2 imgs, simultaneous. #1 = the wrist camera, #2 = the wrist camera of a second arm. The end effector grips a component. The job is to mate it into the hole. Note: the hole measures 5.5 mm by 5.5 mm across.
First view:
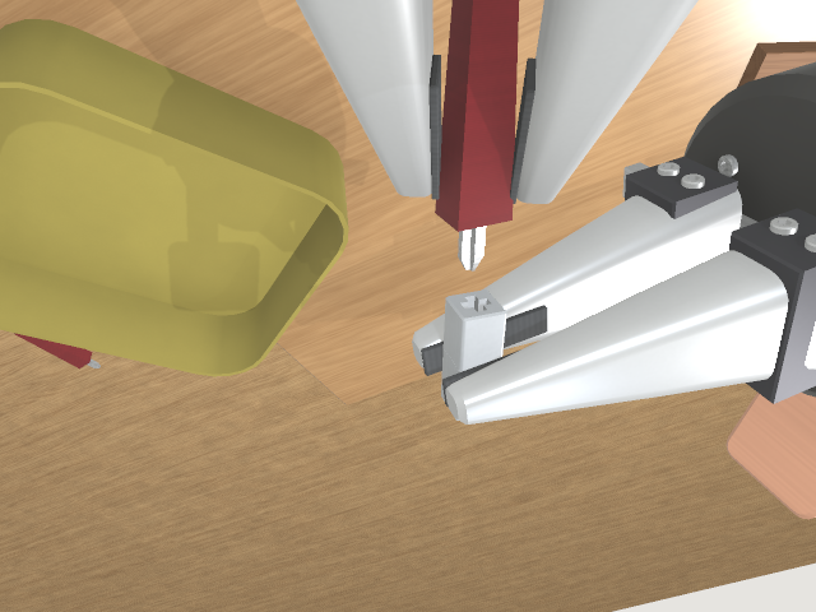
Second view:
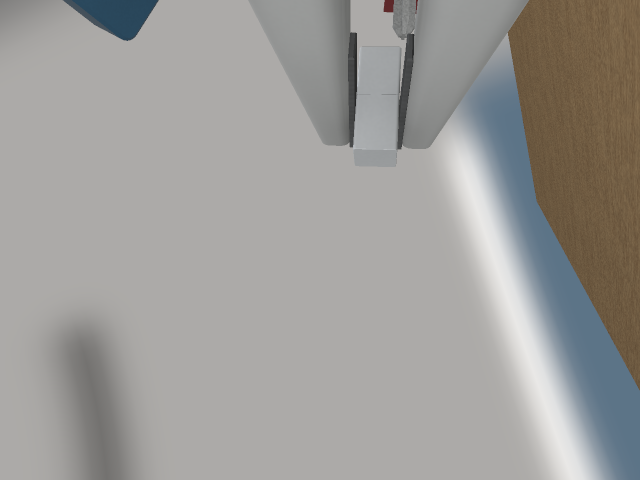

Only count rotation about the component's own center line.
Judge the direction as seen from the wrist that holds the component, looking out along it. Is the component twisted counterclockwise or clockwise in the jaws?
Counterclockwise
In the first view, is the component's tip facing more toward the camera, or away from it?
Away
